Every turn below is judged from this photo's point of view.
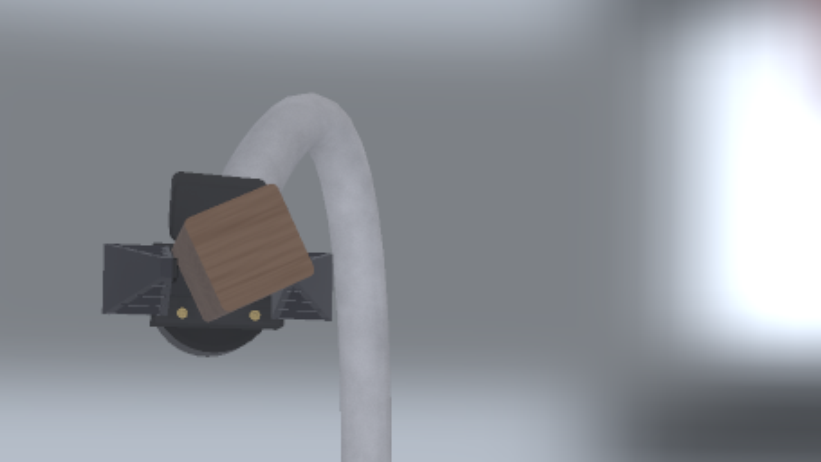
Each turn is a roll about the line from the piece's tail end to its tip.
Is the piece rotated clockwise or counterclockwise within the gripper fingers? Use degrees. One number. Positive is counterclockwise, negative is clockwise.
26

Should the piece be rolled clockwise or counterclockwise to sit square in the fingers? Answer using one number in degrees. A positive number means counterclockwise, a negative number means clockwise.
-26
